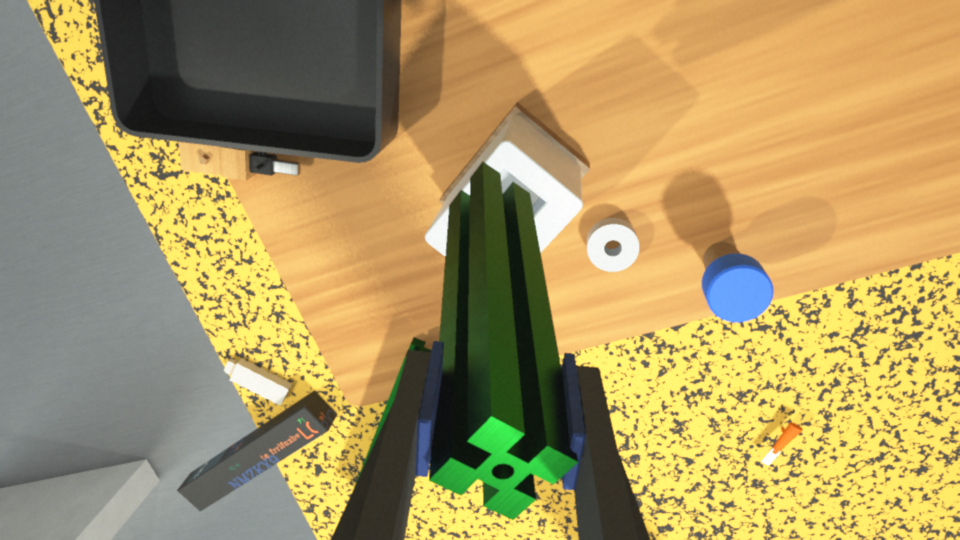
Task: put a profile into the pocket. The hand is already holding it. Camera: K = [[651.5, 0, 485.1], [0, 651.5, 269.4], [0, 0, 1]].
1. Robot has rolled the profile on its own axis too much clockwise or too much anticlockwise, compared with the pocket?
anticlockwise
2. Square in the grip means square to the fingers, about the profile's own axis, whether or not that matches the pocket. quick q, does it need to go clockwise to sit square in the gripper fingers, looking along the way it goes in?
no
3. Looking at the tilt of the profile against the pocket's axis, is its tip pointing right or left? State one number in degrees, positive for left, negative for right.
9.6
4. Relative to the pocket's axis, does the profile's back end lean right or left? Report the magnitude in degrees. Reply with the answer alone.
Right, 9.6 degrees
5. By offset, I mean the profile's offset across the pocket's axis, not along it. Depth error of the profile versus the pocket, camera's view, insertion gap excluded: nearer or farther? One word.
nearer
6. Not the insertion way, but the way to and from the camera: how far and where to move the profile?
9.8 mm farther from the camera
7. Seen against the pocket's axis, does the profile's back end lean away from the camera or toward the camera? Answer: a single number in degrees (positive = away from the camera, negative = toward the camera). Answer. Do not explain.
4.3
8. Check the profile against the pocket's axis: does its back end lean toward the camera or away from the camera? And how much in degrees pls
Away, 4.3 degrees
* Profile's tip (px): [489, 199]
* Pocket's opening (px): [507, 205]
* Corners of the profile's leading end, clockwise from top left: [482, 161], [530, 192], [495, 234], [448, 205]
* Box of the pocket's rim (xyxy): [470, 168, 546, 240]
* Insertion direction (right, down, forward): [0.12, -0.41, 0.90]
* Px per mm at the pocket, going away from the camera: 2.4
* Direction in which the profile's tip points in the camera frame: [-0.02, -0.52, 0.86]
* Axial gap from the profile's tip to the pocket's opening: 28.3 mm
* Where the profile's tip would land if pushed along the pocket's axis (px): [497, 176]
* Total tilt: 10.5 degrees
